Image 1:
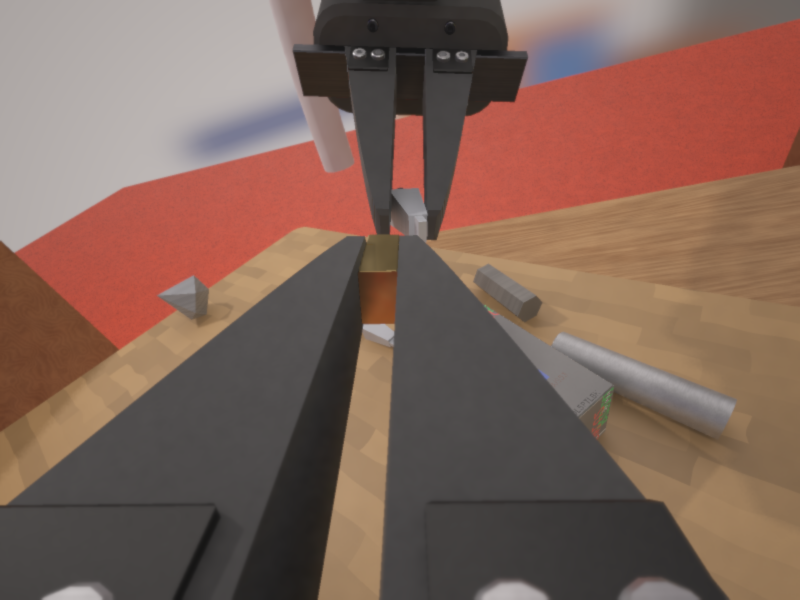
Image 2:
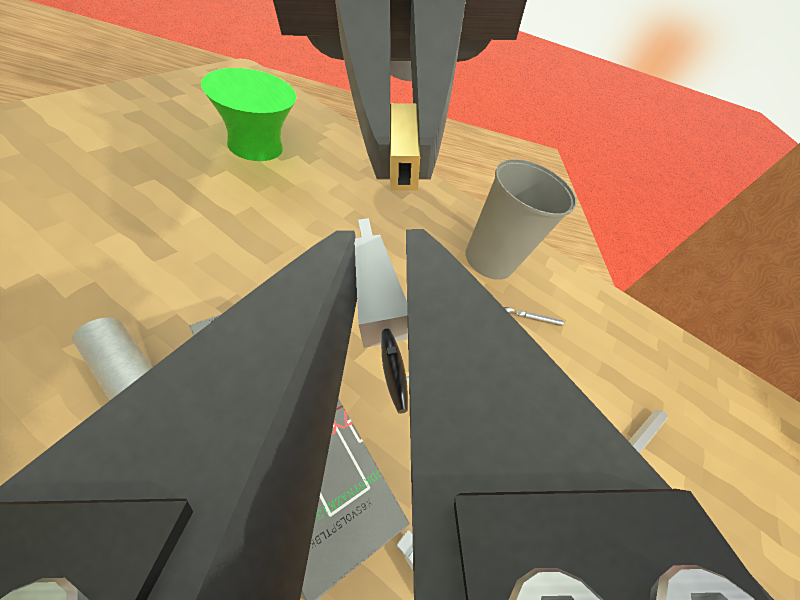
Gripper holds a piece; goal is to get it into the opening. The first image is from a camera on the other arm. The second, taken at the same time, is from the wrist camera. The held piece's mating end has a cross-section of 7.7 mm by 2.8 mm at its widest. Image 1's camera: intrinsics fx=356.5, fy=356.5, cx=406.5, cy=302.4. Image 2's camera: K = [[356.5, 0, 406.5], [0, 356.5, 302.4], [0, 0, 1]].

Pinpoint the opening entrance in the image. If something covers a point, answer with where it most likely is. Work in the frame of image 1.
[384, 257]
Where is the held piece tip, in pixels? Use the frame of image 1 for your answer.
[422, 232]
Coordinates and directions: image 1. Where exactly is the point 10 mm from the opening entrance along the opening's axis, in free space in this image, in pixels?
[386, 245]
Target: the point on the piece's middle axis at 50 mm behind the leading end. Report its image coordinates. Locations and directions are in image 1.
[396, 196]
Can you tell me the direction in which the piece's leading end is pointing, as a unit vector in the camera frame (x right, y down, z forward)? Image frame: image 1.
[0.20, 0.50, -0.85]
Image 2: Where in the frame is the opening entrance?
[404, 174]
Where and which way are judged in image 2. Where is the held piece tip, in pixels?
[364, 227]
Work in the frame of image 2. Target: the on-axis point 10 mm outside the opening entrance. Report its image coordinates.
[405, 198]
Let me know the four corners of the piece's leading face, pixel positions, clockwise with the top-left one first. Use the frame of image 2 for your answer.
[358, 219], [368, 217], [370, 235], [360, 237]
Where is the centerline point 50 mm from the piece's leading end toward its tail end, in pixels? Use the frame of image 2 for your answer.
[401, 405]
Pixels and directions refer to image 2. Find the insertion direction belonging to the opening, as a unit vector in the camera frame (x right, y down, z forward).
[-0.02, -0.89, 0.45]
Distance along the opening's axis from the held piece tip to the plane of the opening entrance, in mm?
21.1 mm
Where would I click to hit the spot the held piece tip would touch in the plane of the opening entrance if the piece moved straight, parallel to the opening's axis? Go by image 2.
[366, 173]
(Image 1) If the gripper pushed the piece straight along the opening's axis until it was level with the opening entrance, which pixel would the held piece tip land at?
[425, 256]
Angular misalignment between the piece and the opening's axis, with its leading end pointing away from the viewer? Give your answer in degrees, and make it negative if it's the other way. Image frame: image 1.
+1
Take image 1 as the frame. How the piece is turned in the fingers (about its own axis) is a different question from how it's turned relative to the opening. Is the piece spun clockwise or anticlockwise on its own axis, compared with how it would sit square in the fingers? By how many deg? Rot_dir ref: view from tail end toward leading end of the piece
Clockwise, 2°
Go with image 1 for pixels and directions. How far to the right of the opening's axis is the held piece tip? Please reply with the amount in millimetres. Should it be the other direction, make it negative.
+11.6
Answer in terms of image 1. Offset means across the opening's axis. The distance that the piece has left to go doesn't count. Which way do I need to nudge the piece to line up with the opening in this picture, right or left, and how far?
Left, 11.6 mm
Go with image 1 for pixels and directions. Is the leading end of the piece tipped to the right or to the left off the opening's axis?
Right
